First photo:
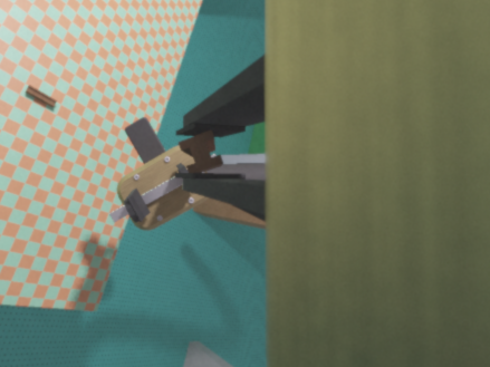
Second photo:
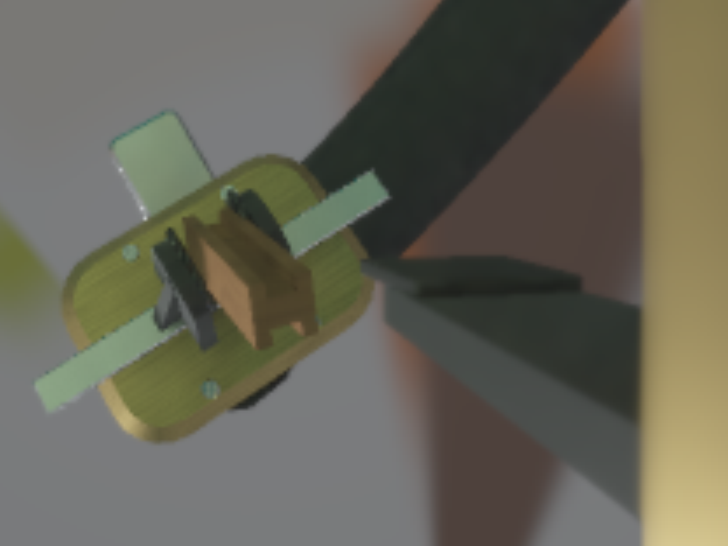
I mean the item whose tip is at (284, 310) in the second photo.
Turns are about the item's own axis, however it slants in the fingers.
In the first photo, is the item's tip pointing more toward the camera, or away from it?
away
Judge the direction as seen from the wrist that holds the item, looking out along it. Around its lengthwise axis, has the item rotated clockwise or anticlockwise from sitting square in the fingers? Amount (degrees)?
anticlockwise, 19 deg
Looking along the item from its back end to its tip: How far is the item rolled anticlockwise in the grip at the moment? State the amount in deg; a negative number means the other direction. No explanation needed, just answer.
19
